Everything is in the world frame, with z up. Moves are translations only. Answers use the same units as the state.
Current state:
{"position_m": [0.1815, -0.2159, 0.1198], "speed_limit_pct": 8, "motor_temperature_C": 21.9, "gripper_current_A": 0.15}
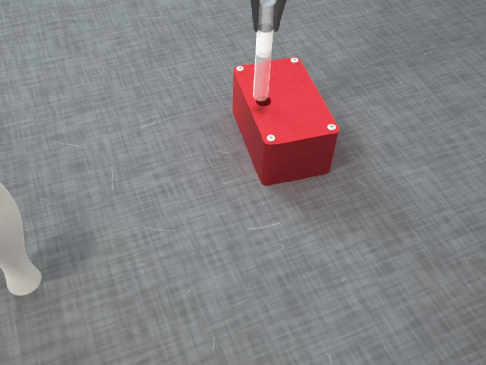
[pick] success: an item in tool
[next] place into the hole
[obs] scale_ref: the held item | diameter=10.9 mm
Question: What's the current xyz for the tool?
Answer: [0.1815, -0.2159, 0.1198]
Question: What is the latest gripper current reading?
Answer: 0.15 A
